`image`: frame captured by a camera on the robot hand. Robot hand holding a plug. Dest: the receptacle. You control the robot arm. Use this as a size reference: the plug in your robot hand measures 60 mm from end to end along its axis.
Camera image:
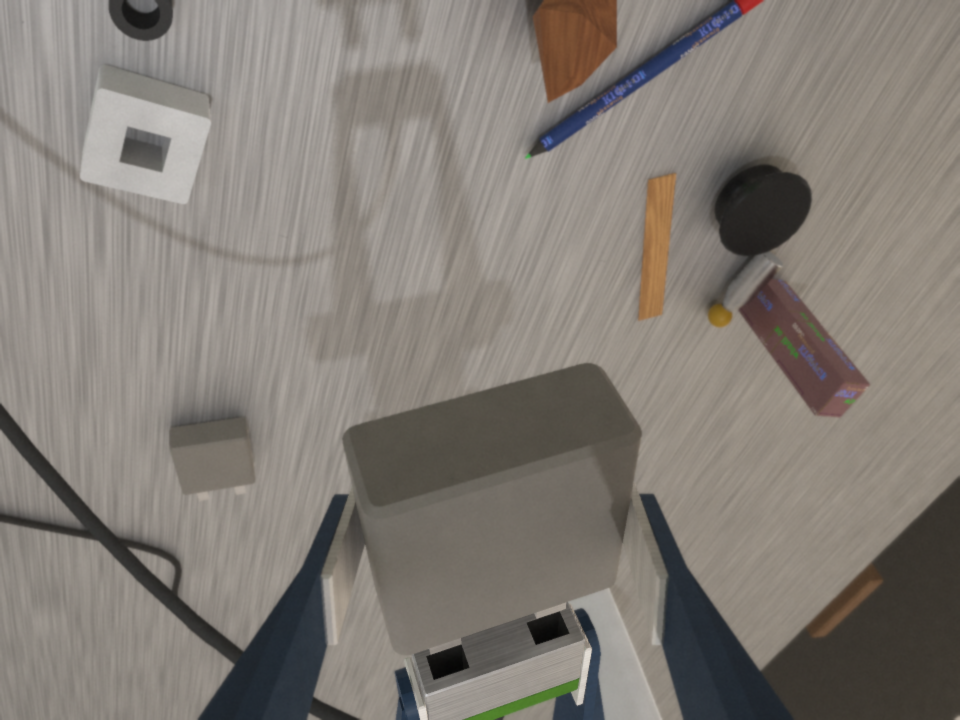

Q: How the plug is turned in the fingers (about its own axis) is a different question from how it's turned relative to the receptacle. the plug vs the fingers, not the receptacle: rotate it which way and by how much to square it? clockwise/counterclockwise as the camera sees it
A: clockwise, 20°
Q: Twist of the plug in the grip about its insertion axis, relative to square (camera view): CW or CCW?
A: CCW
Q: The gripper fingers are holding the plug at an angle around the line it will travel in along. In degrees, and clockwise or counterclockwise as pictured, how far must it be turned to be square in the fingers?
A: 20 degrees, clockwise
